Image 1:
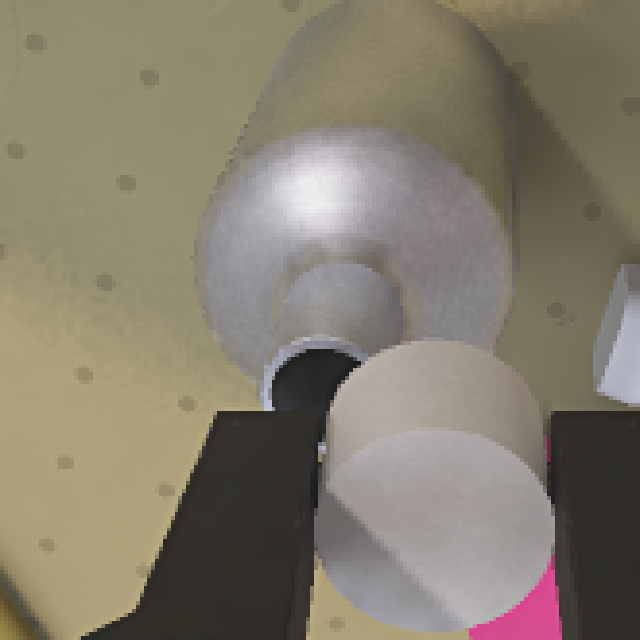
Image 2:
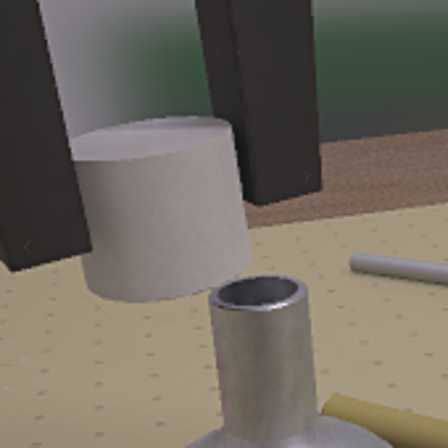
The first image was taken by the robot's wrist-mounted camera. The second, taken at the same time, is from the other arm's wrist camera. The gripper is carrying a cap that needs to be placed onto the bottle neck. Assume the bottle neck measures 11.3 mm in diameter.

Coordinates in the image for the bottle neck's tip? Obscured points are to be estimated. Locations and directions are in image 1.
(324, 397)

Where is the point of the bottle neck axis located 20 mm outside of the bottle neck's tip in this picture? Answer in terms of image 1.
(294, 523)

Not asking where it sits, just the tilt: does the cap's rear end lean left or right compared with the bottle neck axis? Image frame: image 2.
left

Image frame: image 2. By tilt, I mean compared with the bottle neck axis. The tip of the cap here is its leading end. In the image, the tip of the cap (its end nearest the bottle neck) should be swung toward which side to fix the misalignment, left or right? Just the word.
left

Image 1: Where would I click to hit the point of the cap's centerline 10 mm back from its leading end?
(434, 499)

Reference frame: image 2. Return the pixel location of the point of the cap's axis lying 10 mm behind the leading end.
(153, 182)

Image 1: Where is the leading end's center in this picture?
(434, 435)

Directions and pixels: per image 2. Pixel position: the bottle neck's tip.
(257, 290)

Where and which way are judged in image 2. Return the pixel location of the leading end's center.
(170, 271)

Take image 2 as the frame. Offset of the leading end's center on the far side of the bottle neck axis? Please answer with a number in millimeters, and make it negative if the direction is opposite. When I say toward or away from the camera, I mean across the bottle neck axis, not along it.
-2.4

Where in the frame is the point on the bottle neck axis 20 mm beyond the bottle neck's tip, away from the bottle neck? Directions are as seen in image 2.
(239, 115)

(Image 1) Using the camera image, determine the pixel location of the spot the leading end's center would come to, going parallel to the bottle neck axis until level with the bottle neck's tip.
(437, 411)

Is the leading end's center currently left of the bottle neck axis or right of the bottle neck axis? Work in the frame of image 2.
left

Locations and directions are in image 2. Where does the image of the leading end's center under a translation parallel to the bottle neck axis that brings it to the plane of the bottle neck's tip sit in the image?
(175, 307)

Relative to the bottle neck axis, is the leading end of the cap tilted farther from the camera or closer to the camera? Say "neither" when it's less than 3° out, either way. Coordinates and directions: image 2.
neither

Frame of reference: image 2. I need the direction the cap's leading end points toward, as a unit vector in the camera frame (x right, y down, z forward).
[0.10, 0.92, 0.37]
